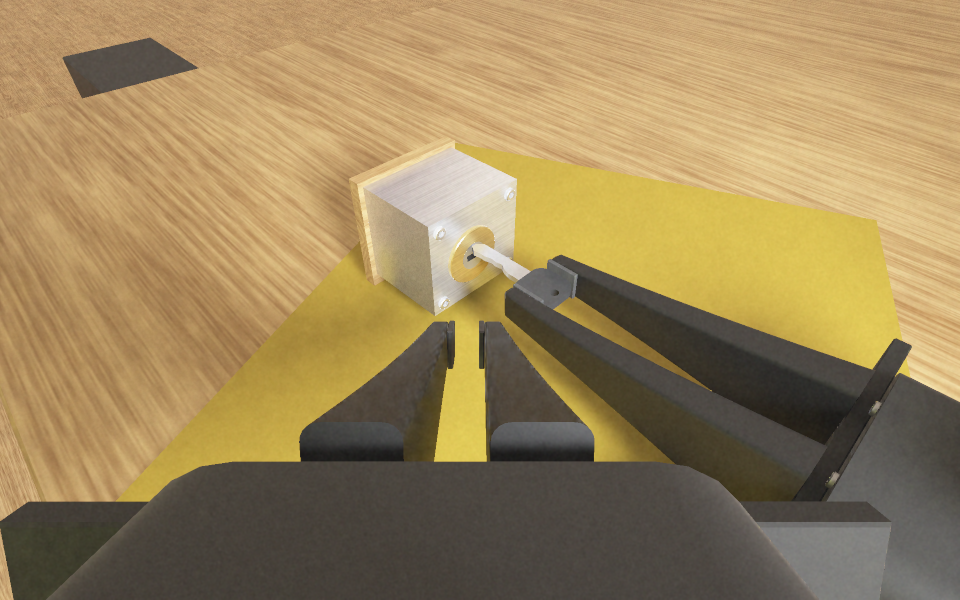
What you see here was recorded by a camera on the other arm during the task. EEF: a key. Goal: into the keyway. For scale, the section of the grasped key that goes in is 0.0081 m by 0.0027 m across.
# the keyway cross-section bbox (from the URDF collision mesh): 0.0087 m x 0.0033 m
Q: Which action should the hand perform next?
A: Shift the key 3.1 mm down in the image and 3.4 mm away from the camera. Then slide it straight in.
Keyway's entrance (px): (473, 255)
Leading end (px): (473, 247)
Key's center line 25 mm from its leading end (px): (513, 271)
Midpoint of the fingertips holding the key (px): (530, 282)
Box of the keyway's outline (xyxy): [467, 248, 480, 262]
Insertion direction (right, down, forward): [-0.71, -0.47, 0.53]
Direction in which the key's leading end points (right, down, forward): [-0.71, -0.47, 0.53]
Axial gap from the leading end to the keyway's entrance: 0.1 mm
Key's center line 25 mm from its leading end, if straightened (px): (513, 271)
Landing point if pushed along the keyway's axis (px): (473, 247)
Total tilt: 0.0°
